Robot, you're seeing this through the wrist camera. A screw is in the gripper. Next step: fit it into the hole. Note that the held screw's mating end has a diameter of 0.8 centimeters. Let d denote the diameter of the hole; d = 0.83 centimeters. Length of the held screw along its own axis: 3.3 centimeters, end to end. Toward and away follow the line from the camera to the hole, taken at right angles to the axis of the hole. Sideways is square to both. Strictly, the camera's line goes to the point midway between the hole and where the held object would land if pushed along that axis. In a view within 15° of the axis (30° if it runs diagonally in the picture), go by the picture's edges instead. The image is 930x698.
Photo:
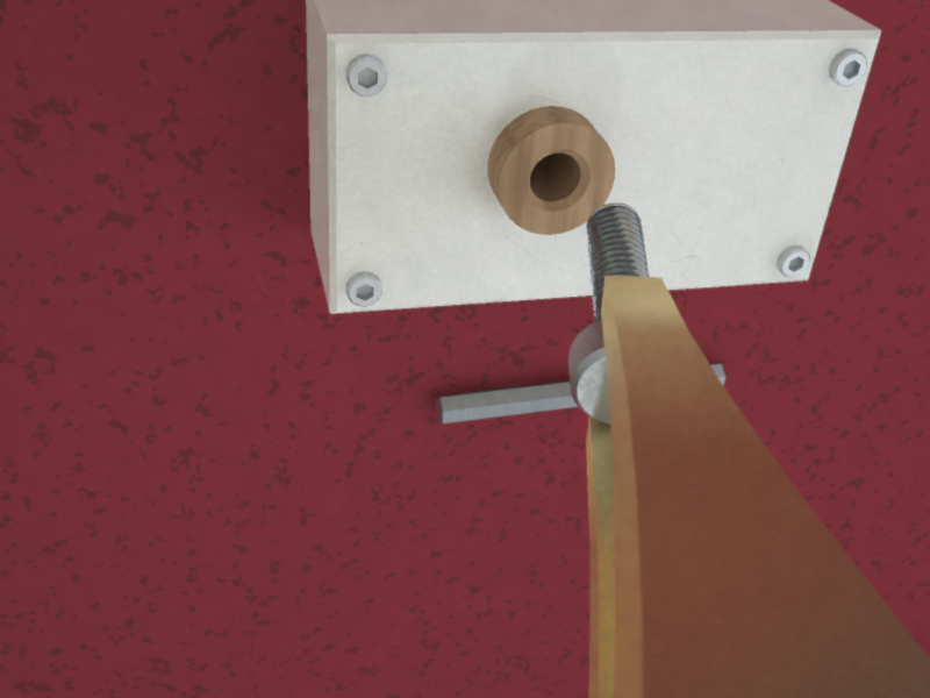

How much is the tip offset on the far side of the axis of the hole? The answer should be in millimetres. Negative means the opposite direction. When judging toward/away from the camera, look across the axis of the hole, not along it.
3
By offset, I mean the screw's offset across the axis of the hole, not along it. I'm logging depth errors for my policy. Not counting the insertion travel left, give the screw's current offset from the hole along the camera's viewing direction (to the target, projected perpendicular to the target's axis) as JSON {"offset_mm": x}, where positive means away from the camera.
{"offset_mm": 3}
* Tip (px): [613, 223]
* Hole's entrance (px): [557, 180]
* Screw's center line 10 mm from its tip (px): [618, 268]
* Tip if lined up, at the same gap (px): [587, 223]
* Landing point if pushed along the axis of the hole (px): [581, 180]
